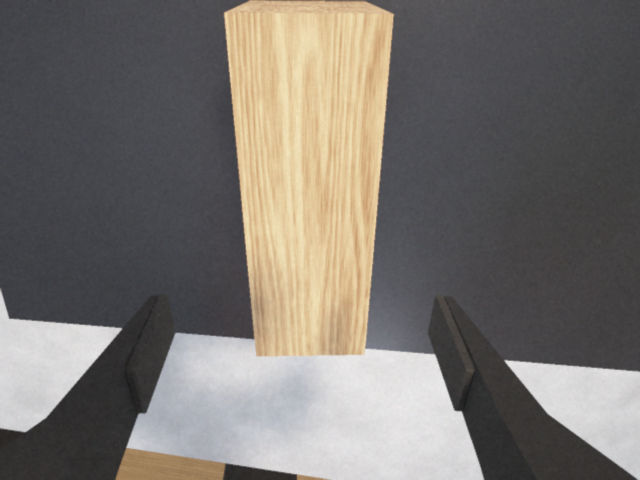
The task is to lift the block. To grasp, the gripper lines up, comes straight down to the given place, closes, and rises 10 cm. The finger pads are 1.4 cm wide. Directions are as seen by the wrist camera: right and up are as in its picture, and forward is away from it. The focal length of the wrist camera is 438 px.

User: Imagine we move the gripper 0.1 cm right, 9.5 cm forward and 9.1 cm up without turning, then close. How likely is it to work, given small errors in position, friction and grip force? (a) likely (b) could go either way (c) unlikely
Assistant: a

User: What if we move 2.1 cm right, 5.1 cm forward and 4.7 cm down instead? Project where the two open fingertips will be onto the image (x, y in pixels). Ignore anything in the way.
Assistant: (270, 411) and (451, 410)

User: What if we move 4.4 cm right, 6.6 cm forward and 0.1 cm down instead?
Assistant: (328, 290) and (493, 291)
